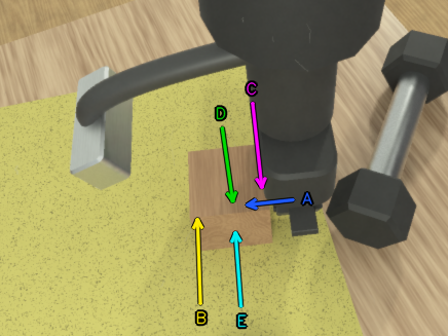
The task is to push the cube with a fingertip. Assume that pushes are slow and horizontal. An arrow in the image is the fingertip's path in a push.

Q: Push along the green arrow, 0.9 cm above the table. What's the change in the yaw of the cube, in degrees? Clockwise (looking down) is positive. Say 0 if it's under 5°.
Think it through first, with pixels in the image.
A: The push goes from (222, 127) to (232, 201).
In the image, it goes mostly down.
The center of mass is at (231, 198). Projected to the push's height, it's at (233, 209).
The push's line passes through the center of mass.
Pushing down, through the center of mass, slides it with almost no turn.
Answer: 0
